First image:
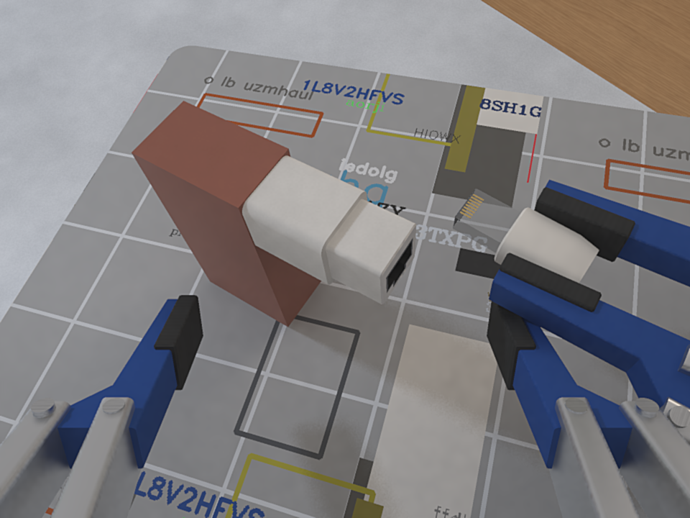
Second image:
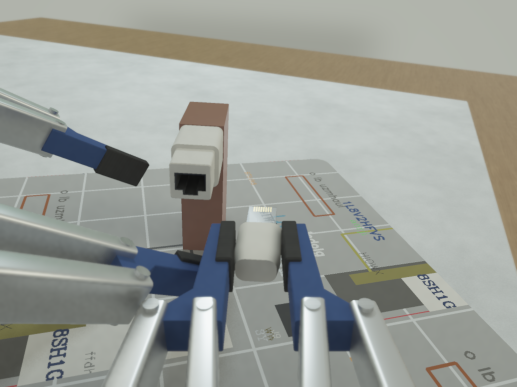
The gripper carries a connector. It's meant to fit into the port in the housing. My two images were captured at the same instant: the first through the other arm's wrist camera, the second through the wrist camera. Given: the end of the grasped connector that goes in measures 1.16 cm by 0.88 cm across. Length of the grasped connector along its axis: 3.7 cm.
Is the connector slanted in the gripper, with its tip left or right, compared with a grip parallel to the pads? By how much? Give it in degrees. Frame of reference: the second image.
right, 4°

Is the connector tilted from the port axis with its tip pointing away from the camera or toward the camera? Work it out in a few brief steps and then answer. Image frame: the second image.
Tip at (262, 213)
30 mm back along its center line: (257, 257)
If it were straight, that would be at (263, 255)
The difference has a component of 3.3 px away from the camera
At about 2.2 px/mm, that's 3.3 / 2.2 = 1.5 mm
Its back end leans asin(1.5 / 30) = 3° that way, so its tip points toward the camera
Answer: toward

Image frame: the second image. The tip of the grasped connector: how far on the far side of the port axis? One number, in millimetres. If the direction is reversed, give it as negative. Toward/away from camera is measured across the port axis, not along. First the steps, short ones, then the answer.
The second image: tip at (262, 213), port at (190, 182)
The first image: tip at (463, 208), port at (399, 265)
Let g be the gap along the axis, d the offset away from the second image's camera, and s the offset to the right in the second image
s ≈ 32.4 mm
In the second image it looks 3.5 mm out along the axis: 0.48 g + 0.86 d - 0.16 s = 3.5
In the first image it looks 9.2 mm out along the axis: 0.97 g + 0.21 d + 0.13 s = 9.2
Solving: g = 3.4 mm, d = 8.2 mm
Answer: 8.2

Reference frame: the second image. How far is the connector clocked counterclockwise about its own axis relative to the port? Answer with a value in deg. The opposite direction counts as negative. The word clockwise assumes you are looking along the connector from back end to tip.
3

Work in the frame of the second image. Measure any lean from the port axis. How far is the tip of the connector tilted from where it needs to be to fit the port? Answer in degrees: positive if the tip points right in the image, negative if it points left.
+4°

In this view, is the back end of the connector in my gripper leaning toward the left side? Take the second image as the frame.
Yes
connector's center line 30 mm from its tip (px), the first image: (558, 260)
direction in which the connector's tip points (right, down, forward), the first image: [-0.80, -0.51, 0.32]
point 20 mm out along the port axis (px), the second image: (182, 205)
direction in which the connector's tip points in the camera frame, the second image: [0.08, -0.51, 0.86]
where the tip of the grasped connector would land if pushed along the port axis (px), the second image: (262, 208)
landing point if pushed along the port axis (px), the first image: (452, 203)
